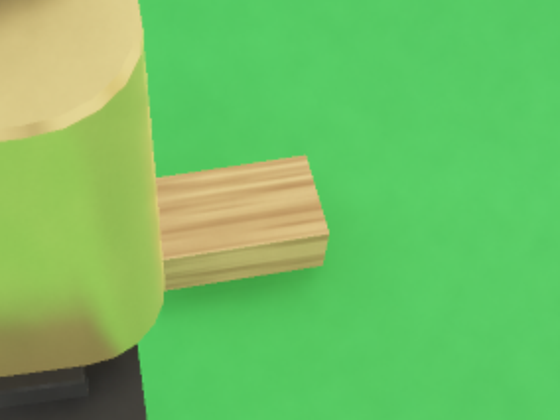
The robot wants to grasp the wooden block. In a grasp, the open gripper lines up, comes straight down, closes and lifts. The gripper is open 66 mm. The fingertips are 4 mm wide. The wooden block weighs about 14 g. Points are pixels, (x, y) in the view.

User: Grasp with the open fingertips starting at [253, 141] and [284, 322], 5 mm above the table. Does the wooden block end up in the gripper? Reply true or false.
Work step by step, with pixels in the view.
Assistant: Way in: clear.
The fingers overlap it by 11 mm from their tips.
Width at the pads: 28 mm
Once gripped, the pads press on it head-on.
Weight: about 14 g
Center of mass: [230, 223], 11 mm horizontally from the middle of where it's gripped
The pads can hold that.
Answer: true
